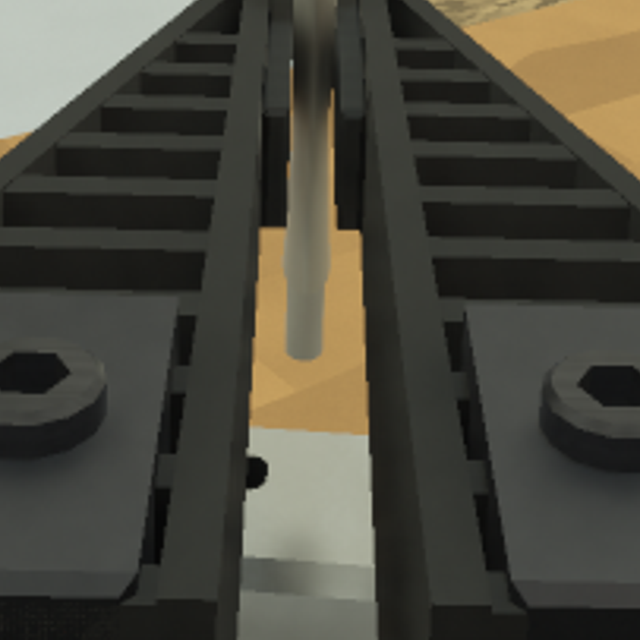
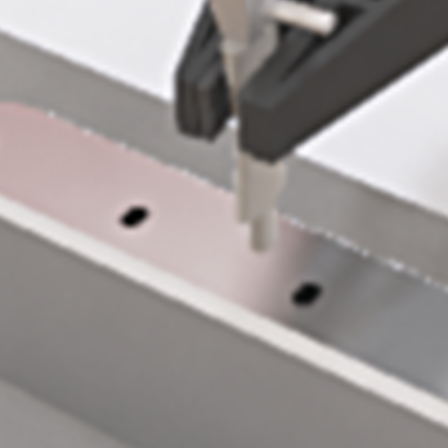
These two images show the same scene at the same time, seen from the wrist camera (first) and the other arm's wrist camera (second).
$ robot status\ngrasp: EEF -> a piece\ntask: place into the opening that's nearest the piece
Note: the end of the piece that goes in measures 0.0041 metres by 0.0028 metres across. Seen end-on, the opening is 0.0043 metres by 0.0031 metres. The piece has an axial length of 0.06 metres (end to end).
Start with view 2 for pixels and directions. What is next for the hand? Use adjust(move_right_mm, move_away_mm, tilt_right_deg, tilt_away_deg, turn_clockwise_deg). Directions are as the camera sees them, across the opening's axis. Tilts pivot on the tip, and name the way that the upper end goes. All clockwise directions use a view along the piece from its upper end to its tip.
adjust(4.7, 0.0, 0, 0, 5)
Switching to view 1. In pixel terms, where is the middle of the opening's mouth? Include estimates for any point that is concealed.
(247, 472)
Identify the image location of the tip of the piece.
(303, 346)
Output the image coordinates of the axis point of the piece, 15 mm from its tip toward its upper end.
(309, 164)
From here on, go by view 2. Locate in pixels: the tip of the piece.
(263, 241)
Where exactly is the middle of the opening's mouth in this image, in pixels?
(306, 294)
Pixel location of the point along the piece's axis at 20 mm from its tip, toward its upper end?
(254, 110)
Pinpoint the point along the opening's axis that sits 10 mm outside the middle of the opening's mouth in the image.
(303, 233)
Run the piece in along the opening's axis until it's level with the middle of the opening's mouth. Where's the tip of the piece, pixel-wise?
(266, 297)
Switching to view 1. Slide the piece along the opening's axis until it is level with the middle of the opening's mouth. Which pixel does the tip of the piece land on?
(300, 453)
